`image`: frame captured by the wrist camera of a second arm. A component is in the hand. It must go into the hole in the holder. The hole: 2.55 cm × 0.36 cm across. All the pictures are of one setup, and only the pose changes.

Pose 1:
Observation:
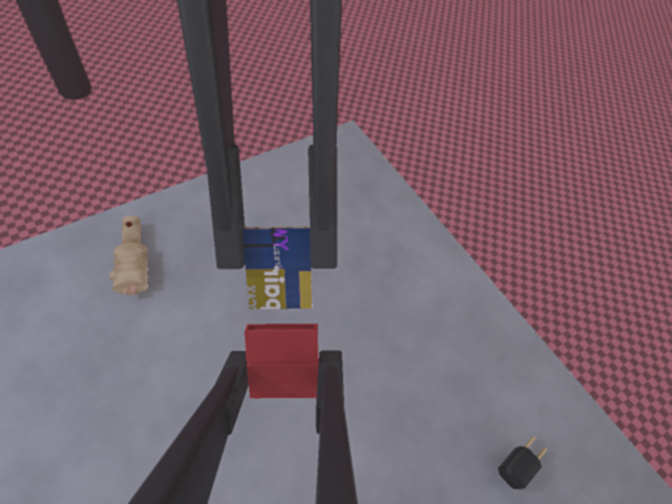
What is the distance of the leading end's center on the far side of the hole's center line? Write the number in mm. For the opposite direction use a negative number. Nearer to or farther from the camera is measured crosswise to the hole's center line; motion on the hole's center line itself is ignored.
0.0
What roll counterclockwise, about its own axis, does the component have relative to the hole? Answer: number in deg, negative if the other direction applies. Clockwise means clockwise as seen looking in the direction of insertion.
0.0
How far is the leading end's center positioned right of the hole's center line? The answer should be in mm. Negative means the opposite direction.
0.0
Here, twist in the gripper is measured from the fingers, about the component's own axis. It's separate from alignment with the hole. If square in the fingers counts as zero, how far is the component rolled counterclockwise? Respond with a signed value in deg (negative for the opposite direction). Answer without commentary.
0.0
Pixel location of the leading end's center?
[280, 307]
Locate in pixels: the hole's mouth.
[281, 326]
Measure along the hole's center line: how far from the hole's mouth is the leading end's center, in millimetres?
8.2 mm

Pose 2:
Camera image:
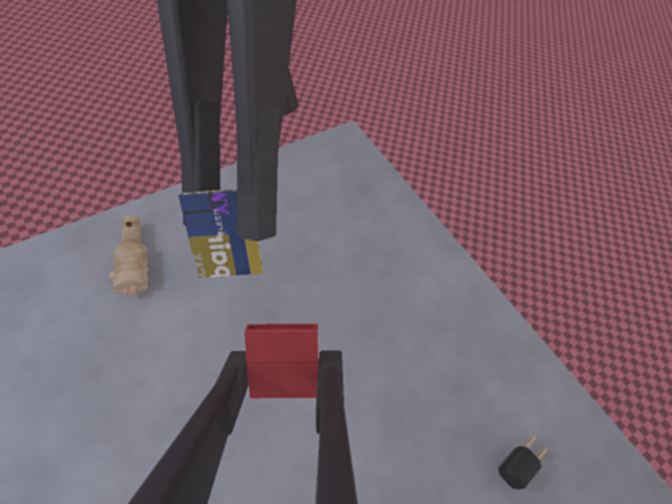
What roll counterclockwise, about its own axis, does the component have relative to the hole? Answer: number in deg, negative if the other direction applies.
-0.9
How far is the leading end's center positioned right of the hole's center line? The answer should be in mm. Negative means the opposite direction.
-17.3
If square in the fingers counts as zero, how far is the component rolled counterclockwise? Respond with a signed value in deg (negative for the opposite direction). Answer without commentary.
29.3
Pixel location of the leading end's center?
[231, 274]
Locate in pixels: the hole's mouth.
[281, 326]
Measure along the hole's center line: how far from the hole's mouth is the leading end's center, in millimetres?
22.4 mm

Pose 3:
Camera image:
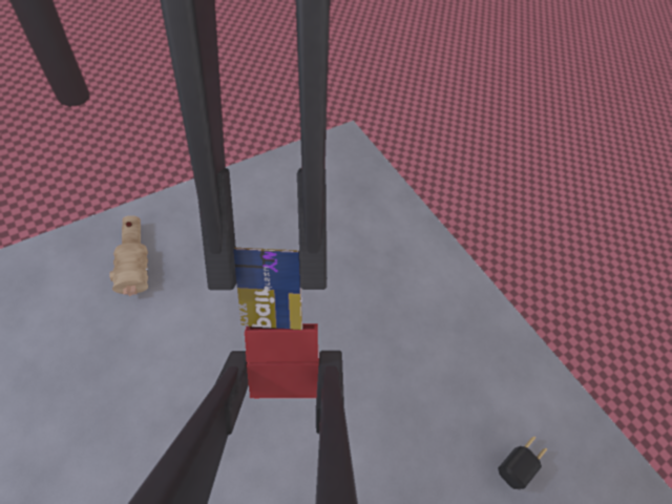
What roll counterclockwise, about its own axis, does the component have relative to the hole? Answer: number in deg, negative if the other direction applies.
-7.9
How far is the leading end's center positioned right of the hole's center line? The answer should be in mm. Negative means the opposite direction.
-3.8
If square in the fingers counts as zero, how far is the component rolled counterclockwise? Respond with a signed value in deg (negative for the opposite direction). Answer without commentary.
-7.9
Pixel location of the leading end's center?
[271, 326]
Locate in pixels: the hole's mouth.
[281, 326]
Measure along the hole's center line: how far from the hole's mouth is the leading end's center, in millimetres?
0.2 mm

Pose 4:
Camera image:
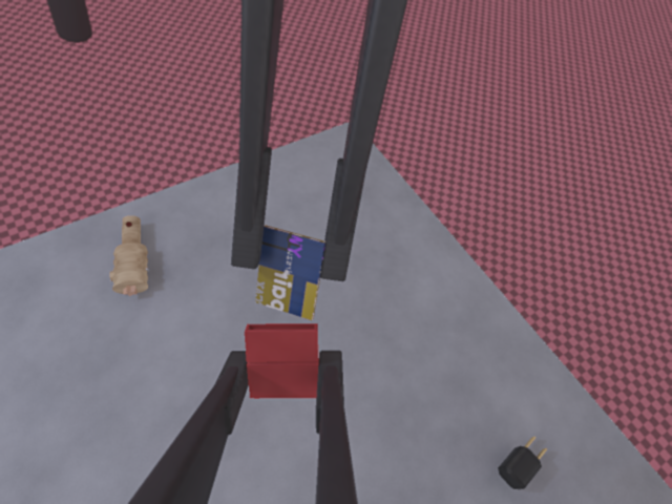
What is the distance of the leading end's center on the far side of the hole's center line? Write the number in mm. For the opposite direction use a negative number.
1.6
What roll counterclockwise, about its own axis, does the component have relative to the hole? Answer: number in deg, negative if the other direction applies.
-18.6
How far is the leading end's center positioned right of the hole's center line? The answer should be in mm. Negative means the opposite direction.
1.3
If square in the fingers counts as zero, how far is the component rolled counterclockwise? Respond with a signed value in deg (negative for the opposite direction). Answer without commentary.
-19.0
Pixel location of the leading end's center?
[284, 310]
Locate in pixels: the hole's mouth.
[281, 326]
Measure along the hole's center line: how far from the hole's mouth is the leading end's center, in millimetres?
6.1 mm

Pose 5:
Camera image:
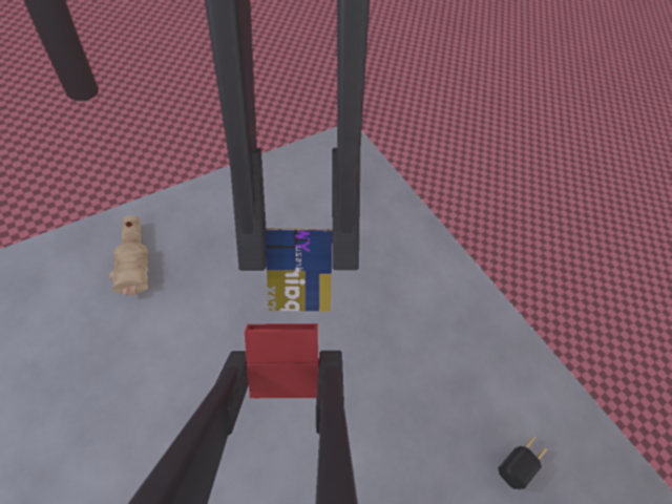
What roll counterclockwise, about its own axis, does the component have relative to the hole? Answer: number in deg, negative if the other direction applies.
0.0
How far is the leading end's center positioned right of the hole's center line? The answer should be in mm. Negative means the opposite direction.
7.1
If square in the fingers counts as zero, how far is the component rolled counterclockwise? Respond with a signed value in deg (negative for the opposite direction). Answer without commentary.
0.0
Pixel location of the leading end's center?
[299, 310]
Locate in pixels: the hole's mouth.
[281, 326]
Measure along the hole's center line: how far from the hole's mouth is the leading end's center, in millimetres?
6.9 mm

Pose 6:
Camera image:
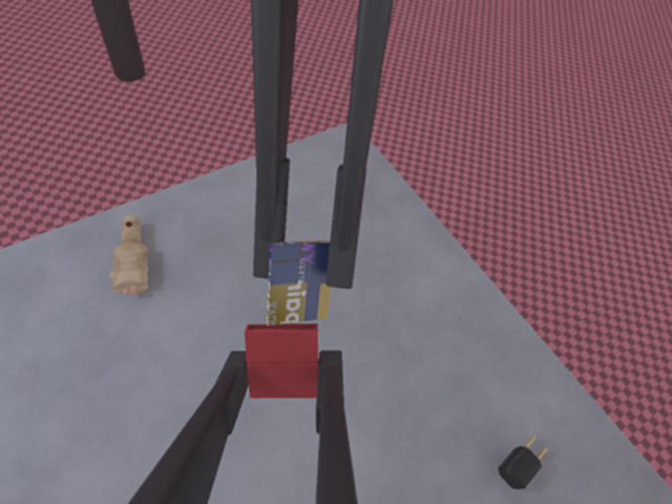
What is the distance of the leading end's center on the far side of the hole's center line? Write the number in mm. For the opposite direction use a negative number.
-1.3
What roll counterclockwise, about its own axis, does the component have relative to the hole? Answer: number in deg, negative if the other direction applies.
22.3
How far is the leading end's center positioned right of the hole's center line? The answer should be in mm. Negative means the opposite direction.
6.2
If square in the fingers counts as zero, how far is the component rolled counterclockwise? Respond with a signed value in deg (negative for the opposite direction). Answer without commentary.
27.8
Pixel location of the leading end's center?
[297, 320]
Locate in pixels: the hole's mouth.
[281, 326]
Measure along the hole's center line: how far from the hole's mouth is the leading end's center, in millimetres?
3.0 mm
